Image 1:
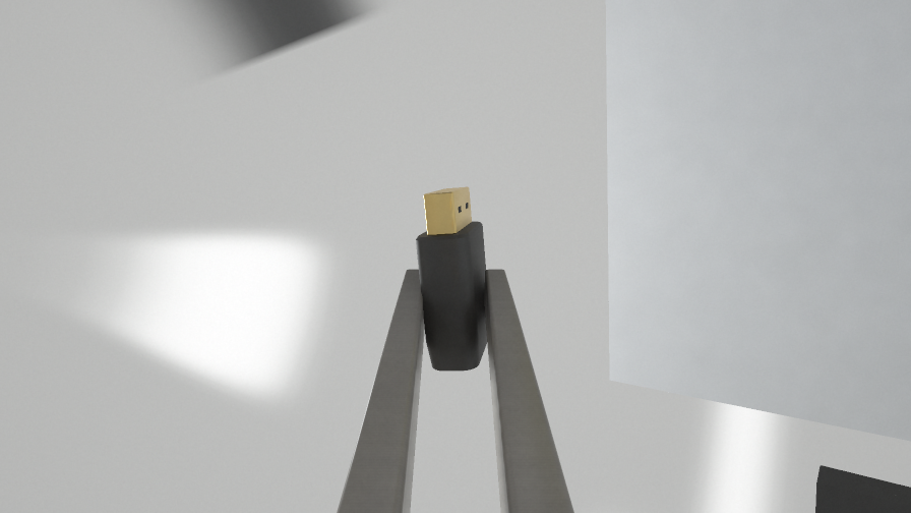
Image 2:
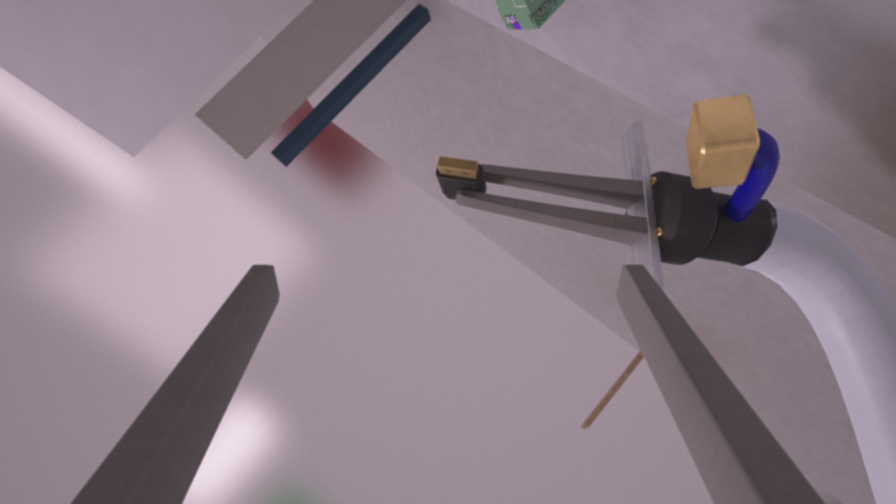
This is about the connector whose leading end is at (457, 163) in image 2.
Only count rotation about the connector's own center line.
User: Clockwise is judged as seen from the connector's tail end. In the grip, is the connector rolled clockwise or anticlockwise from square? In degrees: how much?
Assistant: Anticlockwise, 11°
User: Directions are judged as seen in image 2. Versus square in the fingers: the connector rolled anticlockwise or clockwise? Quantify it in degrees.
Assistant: Clockwise, 11°
